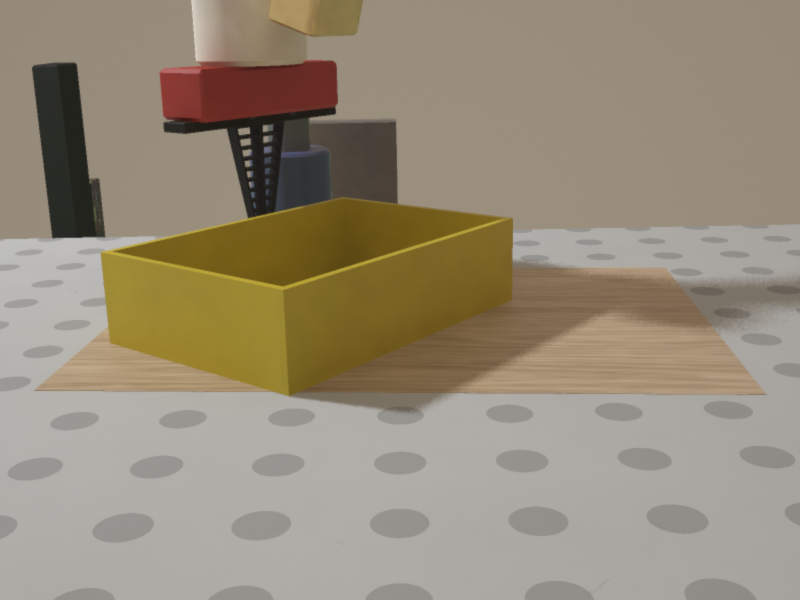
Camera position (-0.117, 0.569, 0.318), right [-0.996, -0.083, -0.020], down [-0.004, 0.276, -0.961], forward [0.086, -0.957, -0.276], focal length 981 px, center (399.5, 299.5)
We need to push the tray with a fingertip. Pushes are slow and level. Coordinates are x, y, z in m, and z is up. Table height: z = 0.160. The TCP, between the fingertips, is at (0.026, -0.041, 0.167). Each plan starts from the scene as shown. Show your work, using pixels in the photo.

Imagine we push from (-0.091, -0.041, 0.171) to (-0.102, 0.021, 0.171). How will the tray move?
Center of mass: (321, 291)
Path: (443, 257) to (457, 282)
Looking along the push, its line passes 0.079 m left of the center of mass.
Pushing on the left turns it clockwise.
Answer: It slides, and turns clockwise by about 15° (seen from above).

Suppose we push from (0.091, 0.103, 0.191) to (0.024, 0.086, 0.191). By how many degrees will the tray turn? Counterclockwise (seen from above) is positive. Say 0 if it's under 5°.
Center of mass: (321, 291)
Path: (73, 285) to (210, 277)
Looking along the push, its line passes 0.010 m right of the center of mass.
Pushing on the right turns it counterclockwise.
Answer: 14

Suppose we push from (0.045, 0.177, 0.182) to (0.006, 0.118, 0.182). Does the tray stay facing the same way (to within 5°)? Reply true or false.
Center of mass: (321, 291)
Path: (110, 349) to (232, 310)
Looking along the push, its line passes 0.001 m right of the center of mass.
That leaves almost no lever to turn it.
Answer: true

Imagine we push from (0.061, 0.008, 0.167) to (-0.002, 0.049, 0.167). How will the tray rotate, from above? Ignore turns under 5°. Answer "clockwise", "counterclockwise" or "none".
Center of mass: (321, 291)
Path: (189, 282) to (278, 302)
Looking along the push, its line passes 0.004 m right of the center of mass.
That leaves almost no lever to turn it.
Answer: none

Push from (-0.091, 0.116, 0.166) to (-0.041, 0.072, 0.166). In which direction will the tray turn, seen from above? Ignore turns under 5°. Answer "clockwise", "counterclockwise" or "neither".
Center of mass: (321, 291)
Path: (431, 342) to (340, 315)
The line of the push goes through the center of mass.
That leaves almost no lever to turn it.
Answer: neither

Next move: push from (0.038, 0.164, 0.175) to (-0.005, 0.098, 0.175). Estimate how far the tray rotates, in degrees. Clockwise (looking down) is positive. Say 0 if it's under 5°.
Center of mass: (321, 291)
Path: (137, 354) to (263, 312)
The line of the push goes through the center of mass.
That leaves almost no lever to turn it.
Answer: 0
